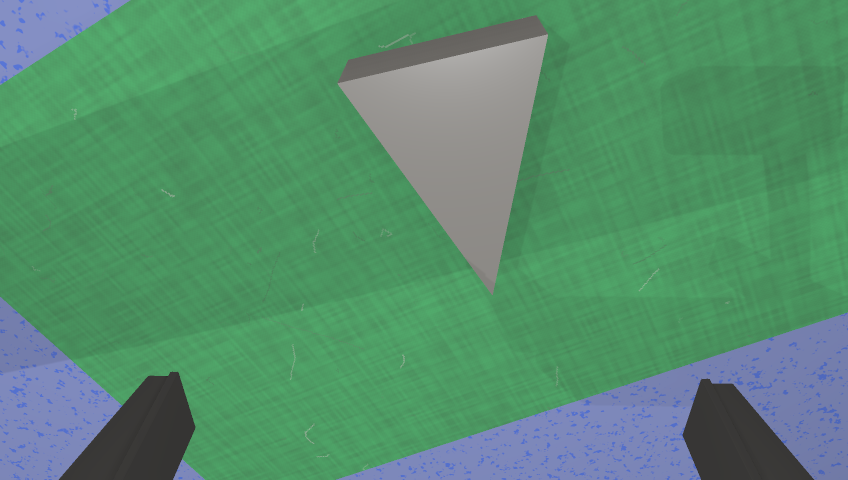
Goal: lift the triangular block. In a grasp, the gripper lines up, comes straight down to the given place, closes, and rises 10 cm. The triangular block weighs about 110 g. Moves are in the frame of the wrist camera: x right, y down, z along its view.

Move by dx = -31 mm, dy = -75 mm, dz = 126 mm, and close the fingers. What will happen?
A finger hits the triangular block on the way in.

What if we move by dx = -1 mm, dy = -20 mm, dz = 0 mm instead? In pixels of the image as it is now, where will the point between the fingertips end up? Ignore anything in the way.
(429, 303)

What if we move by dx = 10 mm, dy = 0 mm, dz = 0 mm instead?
(484, 403)

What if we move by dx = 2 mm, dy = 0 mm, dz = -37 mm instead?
(457, 474)

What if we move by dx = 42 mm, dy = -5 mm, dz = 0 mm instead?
(642, 377)

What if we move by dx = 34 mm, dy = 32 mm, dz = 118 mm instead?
(515, 401)

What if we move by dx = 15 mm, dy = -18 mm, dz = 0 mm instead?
(509, 313)
